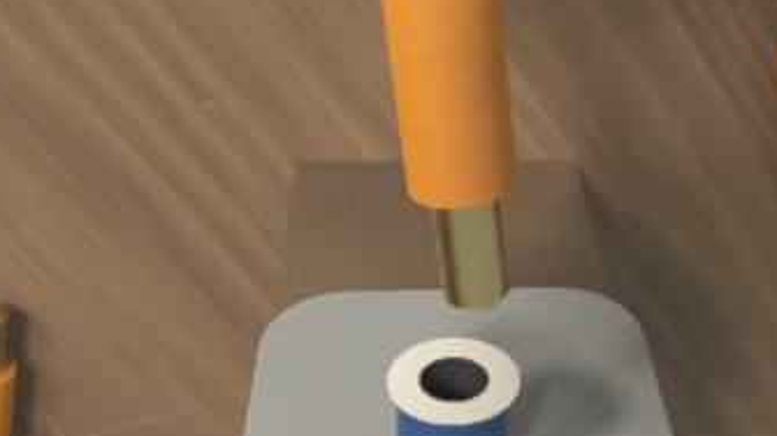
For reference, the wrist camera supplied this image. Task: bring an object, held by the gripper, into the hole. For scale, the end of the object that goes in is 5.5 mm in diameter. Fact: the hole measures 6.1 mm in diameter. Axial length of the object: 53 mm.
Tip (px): (477, 299)
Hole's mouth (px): (454, 379)
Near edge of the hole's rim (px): (452, 403)
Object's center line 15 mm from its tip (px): (458, 138)
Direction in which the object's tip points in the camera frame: [0.07, 0.93, 0.36]
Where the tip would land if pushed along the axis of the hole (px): (473, 377)
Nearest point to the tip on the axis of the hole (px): (457, 300)
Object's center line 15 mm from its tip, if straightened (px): (485, 142)

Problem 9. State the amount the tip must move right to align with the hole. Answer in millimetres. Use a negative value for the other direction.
-2

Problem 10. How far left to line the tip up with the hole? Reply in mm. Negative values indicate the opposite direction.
2

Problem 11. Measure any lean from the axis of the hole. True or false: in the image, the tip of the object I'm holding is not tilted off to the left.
True

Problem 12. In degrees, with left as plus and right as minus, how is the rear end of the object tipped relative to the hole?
+8°

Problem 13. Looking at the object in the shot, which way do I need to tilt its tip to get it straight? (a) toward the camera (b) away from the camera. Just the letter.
b
